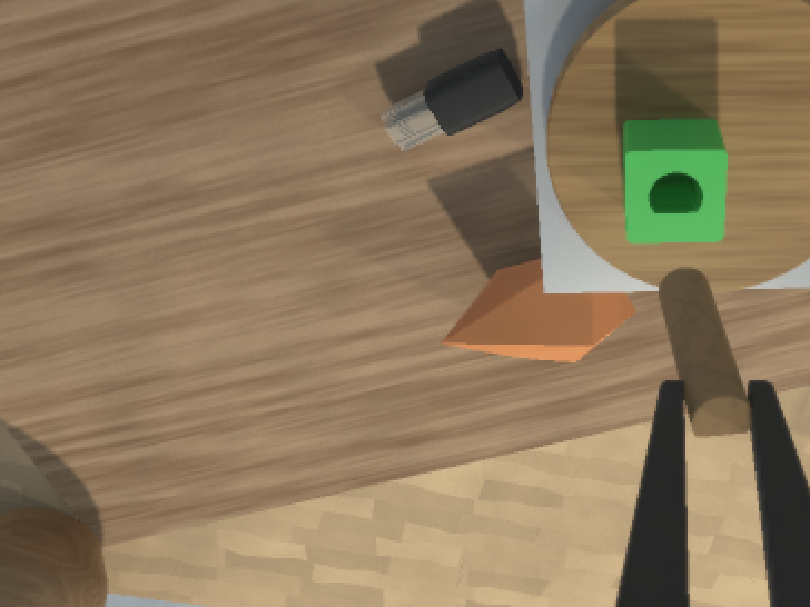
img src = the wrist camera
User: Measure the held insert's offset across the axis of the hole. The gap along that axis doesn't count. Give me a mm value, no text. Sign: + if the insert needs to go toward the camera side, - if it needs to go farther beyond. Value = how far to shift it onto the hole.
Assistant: 7

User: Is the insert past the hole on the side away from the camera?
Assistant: Yes

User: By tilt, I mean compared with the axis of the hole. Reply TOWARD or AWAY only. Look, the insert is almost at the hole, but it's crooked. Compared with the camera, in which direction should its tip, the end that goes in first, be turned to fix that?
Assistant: AWAY

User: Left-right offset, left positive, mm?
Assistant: 1 mm

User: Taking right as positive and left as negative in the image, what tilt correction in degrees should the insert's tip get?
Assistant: 4.3°

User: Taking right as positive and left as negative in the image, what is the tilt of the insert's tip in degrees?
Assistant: -4.3°
